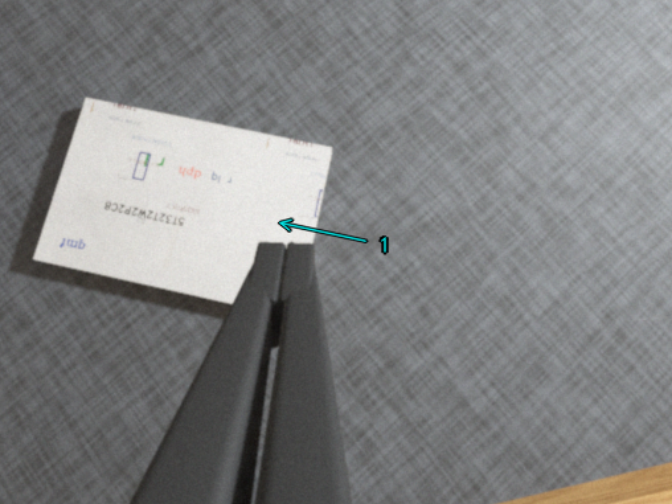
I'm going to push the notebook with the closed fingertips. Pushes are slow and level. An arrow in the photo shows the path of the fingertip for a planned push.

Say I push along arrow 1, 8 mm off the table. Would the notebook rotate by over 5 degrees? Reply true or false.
false

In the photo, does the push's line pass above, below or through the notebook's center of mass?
Through it

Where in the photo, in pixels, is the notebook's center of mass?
(188, 203)

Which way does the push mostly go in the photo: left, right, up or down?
left

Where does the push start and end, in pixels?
From (365, 241) to (280, 222)
